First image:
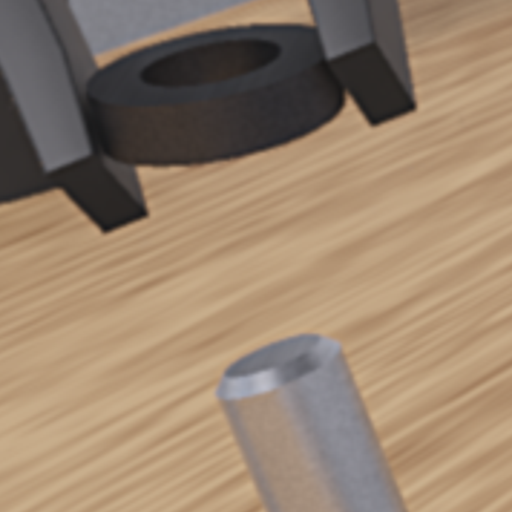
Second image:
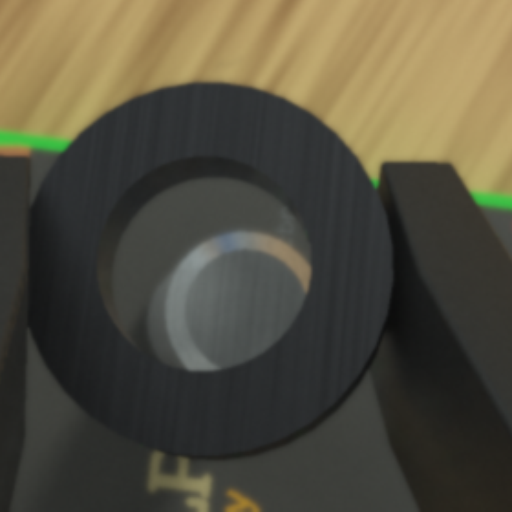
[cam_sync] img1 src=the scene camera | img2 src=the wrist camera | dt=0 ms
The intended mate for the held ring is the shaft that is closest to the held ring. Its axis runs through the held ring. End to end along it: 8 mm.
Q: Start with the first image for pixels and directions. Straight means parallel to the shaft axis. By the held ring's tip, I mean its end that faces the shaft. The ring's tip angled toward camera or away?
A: away

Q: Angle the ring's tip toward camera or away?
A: toward

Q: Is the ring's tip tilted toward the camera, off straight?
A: No.

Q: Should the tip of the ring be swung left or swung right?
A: It should be swung right.

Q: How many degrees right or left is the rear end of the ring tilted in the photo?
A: 9° right.

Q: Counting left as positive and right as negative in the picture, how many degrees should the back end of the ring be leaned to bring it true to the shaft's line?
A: 9°

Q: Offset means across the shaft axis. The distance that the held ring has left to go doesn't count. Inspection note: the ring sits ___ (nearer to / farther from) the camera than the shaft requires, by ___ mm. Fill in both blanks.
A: Nearer to, 3 mm

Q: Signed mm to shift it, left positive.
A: 6 mm
